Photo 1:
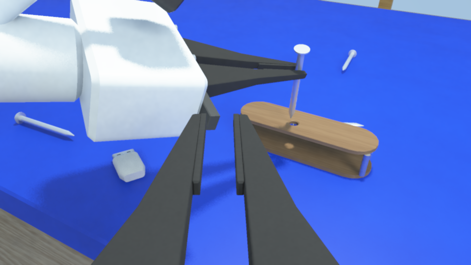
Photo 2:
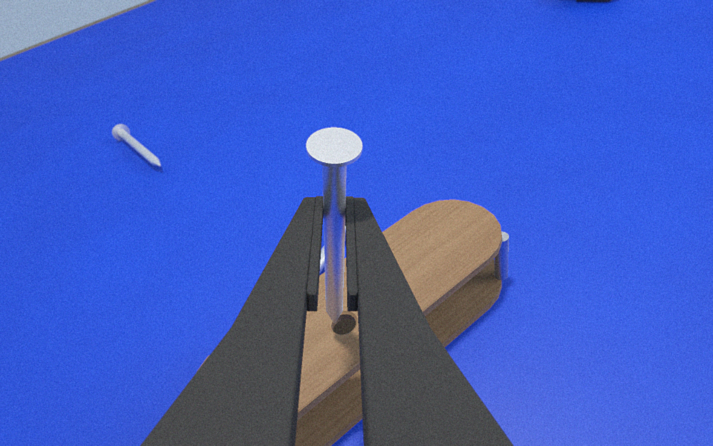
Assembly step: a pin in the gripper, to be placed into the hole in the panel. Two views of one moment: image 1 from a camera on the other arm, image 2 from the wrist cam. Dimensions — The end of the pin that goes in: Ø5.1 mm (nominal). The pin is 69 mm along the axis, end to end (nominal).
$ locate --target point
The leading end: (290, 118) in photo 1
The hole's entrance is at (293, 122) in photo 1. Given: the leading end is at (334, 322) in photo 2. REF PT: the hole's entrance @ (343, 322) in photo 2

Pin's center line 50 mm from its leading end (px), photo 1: (298, 70)
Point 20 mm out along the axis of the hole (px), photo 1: (296, 102)
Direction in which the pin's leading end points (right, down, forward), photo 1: [0.00, 0.68, 0.74]
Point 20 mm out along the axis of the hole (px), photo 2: (328, 280)
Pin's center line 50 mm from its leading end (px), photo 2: (334, 209)
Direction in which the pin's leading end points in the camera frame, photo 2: [-0.03, 0.67, 0.74]
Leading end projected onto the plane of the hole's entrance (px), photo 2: (337, 330)
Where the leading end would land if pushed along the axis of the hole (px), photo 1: (290, 122)

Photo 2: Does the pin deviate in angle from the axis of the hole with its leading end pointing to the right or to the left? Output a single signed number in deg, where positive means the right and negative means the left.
-10

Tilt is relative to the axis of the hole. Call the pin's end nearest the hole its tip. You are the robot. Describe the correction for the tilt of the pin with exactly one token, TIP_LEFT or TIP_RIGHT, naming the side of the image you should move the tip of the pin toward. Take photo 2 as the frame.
TIP_RIGHT

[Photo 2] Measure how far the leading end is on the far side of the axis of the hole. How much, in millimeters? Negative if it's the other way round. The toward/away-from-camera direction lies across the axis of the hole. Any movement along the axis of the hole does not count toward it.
-2.1

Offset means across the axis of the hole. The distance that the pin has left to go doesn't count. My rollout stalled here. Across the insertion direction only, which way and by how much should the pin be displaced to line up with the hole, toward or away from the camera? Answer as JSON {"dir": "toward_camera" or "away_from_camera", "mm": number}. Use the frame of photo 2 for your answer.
{"dir": "away_from_camera", "mm": 2.1}

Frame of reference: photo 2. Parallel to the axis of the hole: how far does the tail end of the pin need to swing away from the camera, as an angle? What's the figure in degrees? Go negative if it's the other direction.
10

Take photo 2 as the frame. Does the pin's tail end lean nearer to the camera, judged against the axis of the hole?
Yes

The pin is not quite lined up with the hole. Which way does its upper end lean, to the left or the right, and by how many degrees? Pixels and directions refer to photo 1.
To the right, 2°
